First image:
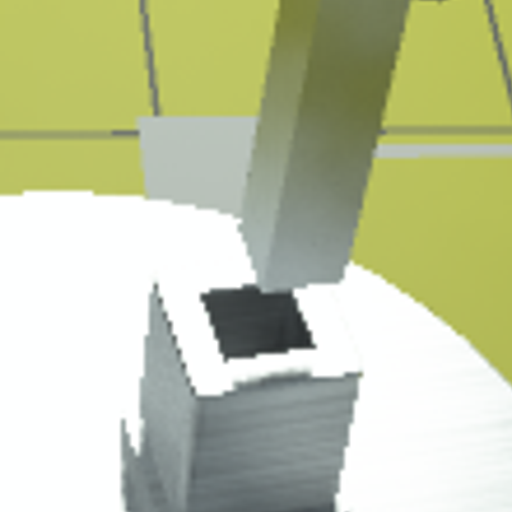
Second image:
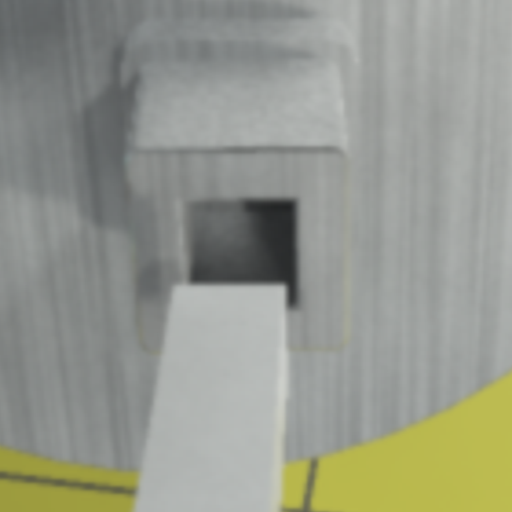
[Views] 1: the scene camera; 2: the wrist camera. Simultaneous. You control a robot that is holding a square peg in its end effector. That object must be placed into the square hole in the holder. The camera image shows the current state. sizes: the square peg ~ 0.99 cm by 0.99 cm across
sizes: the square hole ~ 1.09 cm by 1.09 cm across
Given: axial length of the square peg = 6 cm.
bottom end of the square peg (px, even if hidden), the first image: [289, 259]
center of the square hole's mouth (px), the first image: [256, 319]
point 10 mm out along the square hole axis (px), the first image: [265, 260]
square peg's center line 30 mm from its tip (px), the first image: [329, 68]
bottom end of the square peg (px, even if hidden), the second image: [232, 331]
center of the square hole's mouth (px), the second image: [240, 256]
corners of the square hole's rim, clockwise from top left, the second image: [180, 202], [296, 200], [298, 307], [187, 309]
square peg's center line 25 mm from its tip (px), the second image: [215, 481]
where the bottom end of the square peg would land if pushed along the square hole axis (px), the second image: [234, 281]
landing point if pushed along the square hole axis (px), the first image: [279, 321]

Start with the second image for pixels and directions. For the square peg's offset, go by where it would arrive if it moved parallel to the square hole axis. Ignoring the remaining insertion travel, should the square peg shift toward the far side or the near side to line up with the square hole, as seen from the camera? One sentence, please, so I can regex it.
It should shift toward the near side.

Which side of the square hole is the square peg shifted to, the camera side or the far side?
The far side, 2.6 mm.

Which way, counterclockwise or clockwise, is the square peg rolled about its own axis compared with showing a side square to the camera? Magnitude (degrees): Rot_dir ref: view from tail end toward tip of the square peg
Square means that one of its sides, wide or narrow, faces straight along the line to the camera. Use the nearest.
counterclockwise, 8°

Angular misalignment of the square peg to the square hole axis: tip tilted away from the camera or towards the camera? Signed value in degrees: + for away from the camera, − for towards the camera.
-1

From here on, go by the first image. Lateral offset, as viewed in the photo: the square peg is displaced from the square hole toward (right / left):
Right

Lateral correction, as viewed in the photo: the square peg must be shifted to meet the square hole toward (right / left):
Left

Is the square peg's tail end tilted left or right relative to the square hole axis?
right

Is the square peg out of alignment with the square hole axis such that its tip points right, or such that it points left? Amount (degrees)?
left, 2°
